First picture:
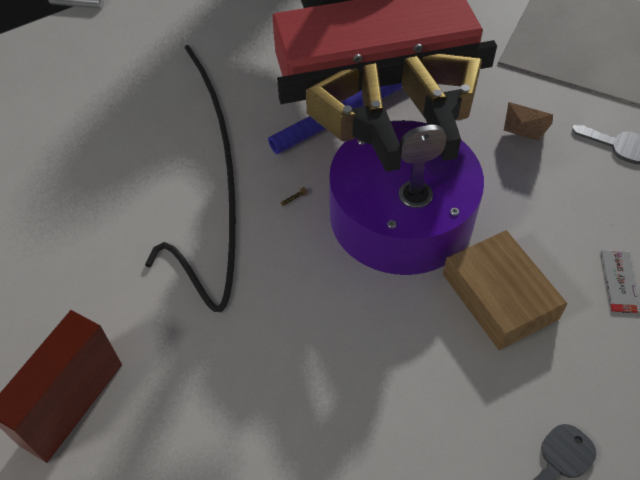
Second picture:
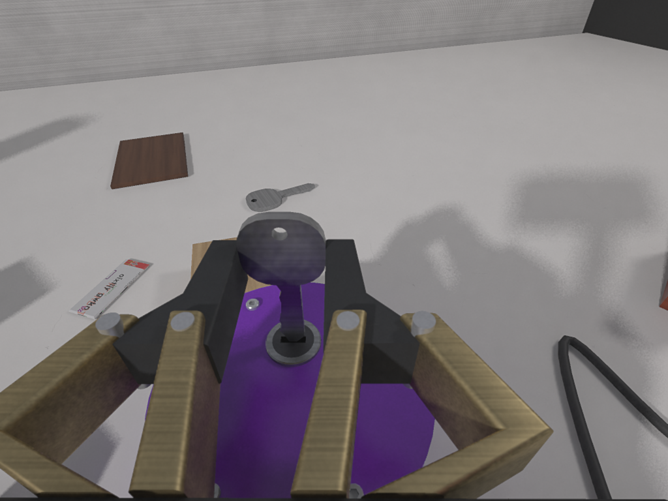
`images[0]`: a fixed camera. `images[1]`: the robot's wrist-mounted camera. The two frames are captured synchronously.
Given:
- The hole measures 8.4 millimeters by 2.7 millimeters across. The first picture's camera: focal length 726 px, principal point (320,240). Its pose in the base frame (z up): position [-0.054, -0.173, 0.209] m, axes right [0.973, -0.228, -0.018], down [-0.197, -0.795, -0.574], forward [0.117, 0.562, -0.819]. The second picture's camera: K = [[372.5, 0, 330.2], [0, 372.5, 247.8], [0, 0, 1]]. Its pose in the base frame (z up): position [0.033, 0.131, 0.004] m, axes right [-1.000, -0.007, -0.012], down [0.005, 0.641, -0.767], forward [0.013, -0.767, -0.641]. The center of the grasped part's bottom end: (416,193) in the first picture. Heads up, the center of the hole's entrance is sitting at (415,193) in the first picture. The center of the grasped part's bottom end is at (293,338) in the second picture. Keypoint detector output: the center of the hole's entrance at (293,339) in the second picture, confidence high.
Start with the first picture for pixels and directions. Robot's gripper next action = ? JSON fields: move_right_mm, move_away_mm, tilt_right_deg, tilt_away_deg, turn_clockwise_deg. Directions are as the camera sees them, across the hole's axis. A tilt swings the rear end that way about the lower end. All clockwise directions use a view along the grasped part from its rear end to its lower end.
{"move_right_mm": -0.1, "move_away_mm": 0.1, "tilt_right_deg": 0, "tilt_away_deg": 0, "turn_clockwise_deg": 0}
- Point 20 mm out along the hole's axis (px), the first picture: (419,168)
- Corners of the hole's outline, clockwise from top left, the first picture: (407,192), (422,189), (424,193), (409,196)
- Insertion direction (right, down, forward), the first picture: [0.02, 0.57, 0.82]
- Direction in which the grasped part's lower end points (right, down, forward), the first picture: [0.02, 0.58, 0.82]
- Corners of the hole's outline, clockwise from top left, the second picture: (281,336), (306,336), (305,342), (280,342)
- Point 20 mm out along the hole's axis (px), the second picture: (288,298)
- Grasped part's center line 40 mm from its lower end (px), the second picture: (282,246)
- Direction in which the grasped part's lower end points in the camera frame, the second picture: [0.01, 0.77, 0.64]
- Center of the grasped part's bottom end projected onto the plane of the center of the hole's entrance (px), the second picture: (293,339)
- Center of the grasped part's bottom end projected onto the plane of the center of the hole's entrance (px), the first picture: (416,193)
